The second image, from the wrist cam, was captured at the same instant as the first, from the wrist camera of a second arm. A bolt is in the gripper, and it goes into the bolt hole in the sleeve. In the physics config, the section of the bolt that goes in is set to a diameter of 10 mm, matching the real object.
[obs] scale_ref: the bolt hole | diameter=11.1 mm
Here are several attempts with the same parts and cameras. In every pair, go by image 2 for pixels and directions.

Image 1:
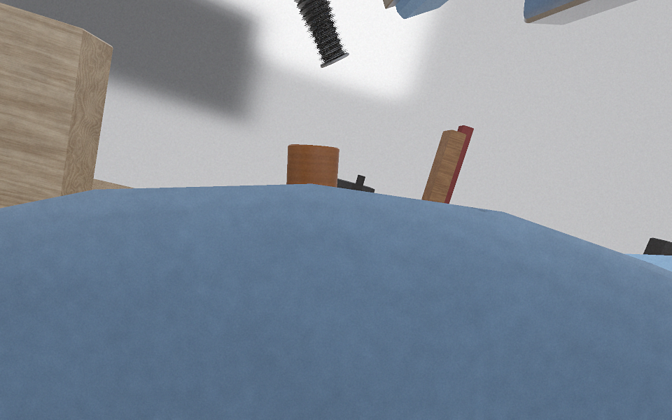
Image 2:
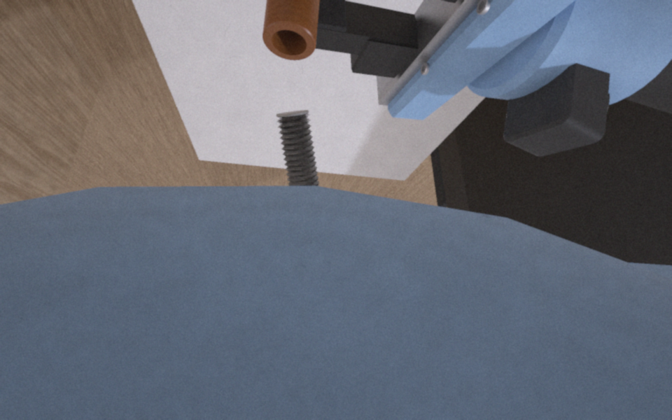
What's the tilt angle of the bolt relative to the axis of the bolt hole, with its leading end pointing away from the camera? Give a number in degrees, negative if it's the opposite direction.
-30
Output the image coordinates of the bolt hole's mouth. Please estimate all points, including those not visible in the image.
(289, 43)

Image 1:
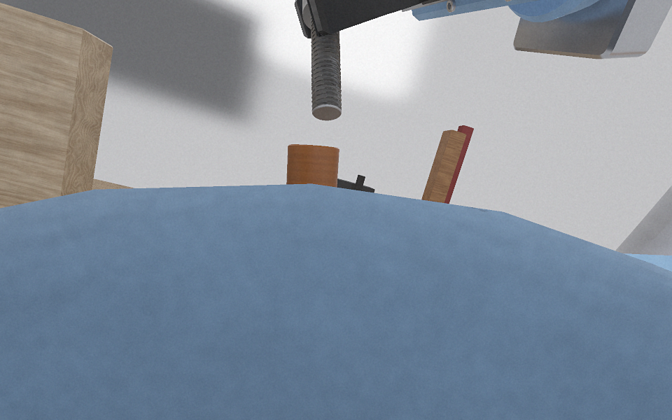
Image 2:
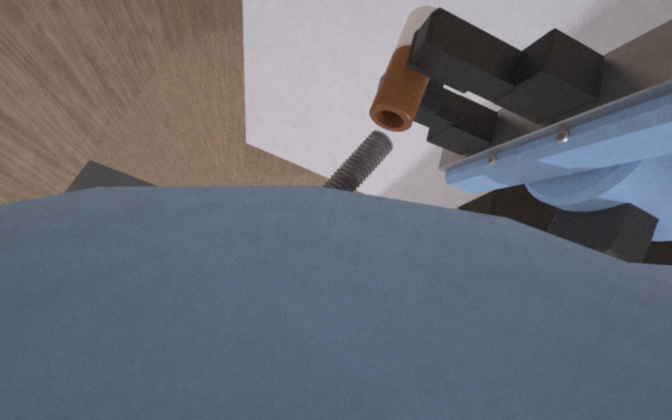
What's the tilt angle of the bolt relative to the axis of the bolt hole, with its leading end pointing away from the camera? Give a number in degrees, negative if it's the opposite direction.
2
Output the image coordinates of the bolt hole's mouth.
(389, 119)

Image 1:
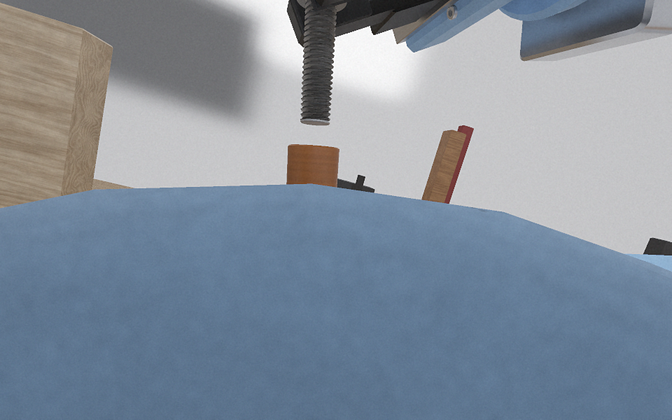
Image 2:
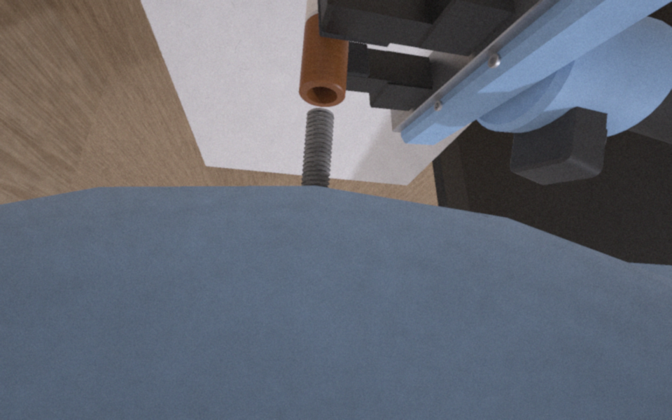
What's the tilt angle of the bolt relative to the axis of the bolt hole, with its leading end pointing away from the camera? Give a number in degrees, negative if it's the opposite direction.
0
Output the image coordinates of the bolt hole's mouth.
(322, 95)

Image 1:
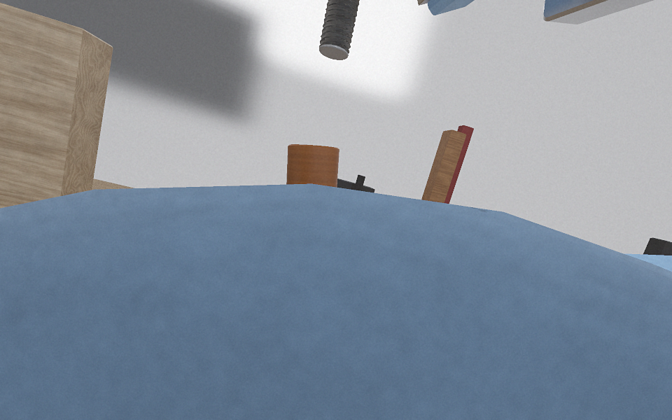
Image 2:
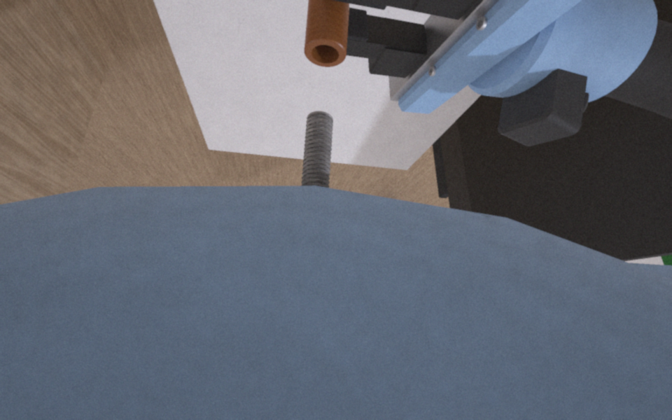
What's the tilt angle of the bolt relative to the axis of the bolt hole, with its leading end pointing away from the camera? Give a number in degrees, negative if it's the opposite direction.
8
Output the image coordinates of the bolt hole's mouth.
(325, 54)
